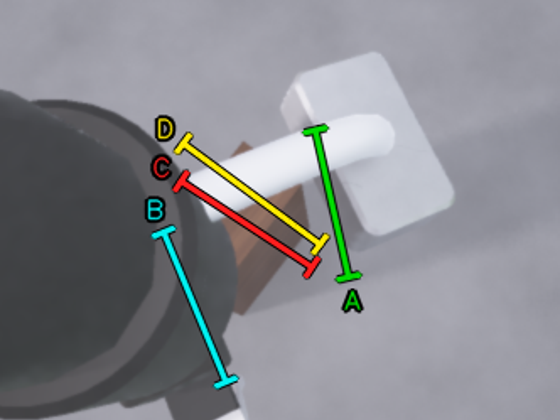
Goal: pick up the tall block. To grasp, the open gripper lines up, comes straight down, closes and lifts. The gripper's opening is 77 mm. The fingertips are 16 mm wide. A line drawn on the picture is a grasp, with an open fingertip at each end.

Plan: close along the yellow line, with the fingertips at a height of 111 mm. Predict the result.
It's held firmly, and lifts cleanly.
